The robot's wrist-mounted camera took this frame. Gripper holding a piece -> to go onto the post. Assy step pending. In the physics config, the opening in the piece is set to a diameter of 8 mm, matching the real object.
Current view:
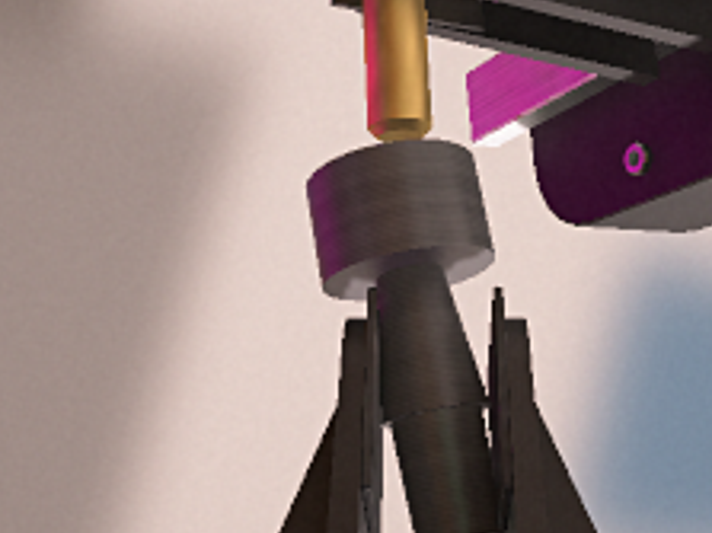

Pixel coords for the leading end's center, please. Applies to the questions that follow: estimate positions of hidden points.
(390, 172)
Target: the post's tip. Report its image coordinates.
(400, 137)
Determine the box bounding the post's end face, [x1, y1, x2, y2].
[377, 129, 423, 144]
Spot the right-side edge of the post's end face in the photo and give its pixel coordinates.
(423, 136)
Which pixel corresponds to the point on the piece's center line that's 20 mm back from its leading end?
(422, 344)
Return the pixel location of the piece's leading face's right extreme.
(473, 158)
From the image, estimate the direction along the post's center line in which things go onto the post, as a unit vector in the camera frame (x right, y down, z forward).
[-0.06, -0.96, 0.27]
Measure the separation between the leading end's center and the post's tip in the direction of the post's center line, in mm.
4
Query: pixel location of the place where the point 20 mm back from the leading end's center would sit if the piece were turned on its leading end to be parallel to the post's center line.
(398, 349)
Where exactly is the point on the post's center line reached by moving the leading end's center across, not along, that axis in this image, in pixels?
(402, 168)
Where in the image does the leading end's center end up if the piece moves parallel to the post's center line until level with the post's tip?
(388, 141)
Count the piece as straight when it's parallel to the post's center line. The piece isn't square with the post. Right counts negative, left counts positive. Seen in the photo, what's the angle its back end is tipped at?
-7°
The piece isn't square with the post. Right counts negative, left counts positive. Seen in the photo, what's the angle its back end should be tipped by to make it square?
7°
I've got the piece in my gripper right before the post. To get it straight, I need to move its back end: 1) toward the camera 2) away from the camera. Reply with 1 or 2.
2
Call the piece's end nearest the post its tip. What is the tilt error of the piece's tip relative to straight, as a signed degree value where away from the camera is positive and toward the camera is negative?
+3°
